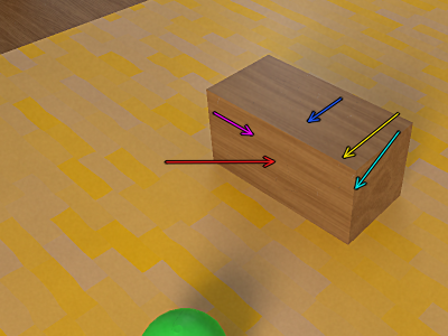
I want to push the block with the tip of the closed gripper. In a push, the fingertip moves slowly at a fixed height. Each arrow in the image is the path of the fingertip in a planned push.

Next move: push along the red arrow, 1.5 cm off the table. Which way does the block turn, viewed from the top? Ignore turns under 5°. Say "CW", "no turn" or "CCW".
CW
